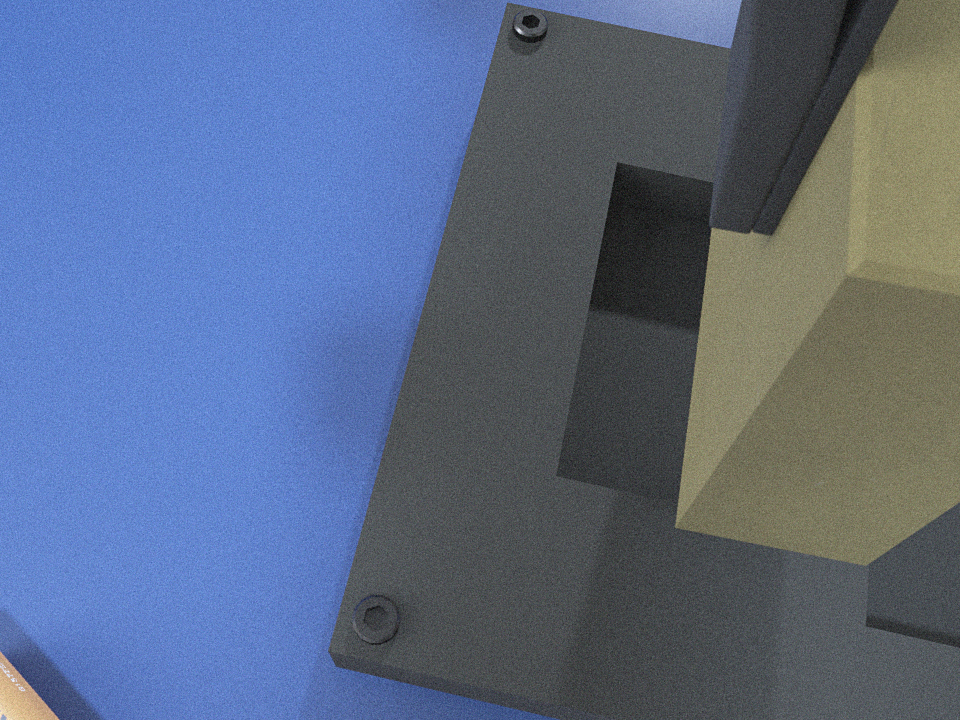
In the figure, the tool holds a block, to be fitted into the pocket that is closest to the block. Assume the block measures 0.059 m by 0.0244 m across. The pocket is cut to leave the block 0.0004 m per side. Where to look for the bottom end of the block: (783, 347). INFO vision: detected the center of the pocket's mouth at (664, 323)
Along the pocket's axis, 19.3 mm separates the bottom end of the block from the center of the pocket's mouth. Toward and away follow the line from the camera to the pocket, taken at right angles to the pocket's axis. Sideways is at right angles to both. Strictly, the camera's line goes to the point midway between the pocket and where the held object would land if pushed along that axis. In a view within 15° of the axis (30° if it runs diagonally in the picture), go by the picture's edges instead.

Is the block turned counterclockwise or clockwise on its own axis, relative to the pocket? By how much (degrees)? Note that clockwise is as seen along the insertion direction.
counterclockwise, 1 deg
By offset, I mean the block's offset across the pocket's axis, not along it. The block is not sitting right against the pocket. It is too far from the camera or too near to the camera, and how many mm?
Too near to the camera, by 5 mm.
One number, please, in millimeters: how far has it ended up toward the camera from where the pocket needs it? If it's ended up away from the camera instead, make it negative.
+5 mm
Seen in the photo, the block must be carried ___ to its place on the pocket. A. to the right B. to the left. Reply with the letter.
B
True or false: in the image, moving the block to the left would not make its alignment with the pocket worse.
True
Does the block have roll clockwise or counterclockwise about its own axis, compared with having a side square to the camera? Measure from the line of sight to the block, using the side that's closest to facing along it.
counterclockwise
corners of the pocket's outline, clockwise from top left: (617, 162), (757, 191), (719, 513), (556, 476)
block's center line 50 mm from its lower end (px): (933, 118)
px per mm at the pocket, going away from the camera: 5.3
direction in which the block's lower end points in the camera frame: [-0.01, 0.43, 0.90]
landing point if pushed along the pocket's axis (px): (743, 400)
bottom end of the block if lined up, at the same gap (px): (693, 263)
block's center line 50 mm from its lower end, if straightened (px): (955, 122)
